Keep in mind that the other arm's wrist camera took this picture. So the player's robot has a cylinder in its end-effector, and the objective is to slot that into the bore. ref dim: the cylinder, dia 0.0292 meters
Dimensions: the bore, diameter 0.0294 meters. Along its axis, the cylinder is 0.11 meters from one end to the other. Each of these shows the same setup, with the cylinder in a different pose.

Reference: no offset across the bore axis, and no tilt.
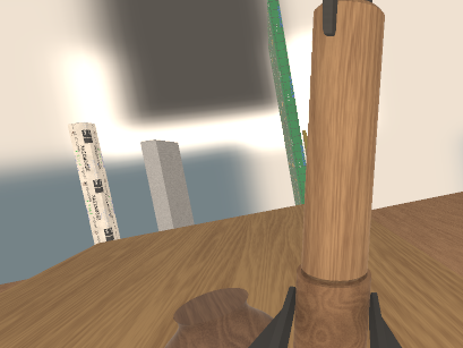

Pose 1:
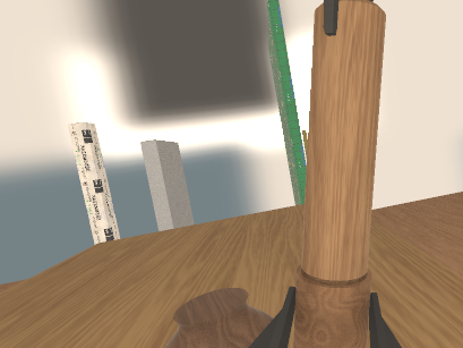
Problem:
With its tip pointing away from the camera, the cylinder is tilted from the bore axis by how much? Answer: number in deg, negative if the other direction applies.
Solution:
0
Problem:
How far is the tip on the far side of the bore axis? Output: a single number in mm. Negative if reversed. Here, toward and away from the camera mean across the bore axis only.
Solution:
0
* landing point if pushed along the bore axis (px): [334, 271]

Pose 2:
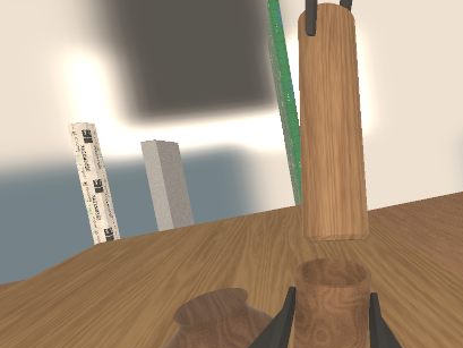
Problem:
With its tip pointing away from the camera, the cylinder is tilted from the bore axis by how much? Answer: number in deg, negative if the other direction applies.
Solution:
-18
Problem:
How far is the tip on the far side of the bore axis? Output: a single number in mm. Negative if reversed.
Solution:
0
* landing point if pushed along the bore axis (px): [334, 271]

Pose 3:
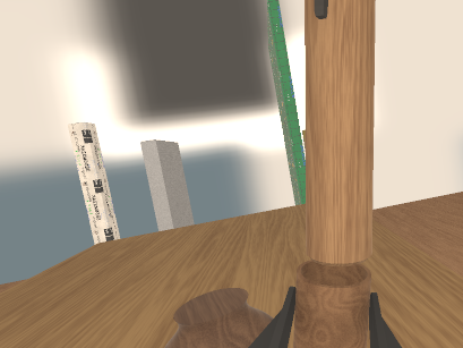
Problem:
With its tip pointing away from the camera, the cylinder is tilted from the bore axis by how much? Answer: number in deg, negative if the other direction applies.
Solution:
0
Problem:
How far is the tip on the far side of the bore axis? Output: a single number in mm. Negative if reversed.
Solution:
+1
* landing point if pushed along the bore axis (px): [338, 270]

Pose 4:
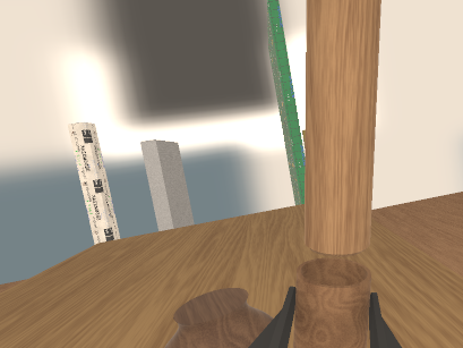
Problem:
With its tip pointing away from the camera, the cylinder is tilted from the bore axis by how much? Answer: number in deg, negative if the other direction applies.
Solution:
+4
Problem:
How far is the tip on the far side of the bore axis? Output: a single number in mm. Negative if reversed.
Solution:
+2
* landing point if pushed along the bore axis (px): [335, 269]

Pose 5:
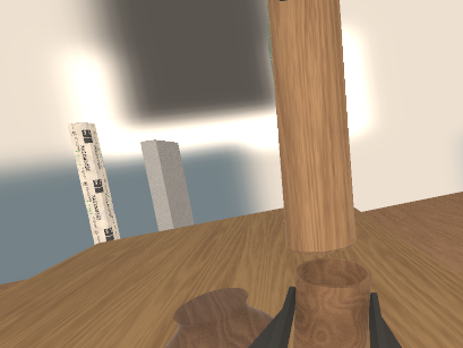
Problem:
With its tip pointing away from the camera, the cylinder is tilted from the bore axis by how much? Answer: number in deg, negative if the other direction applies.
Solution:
-3
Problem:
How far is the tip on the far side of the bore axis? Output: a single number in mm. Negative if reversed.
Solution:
-5
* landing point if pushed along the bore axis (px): [320, 275]

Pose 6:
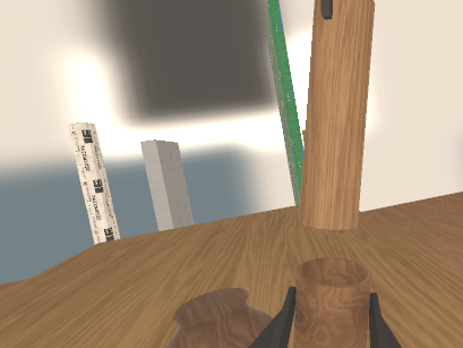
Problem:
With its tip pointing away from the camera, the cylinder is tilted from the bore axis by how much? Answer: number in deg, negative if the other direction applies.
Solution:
-4
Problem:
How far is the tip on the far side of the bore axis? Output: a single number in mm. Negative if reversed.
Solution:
+18
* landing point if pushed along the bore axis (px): [326, 256]
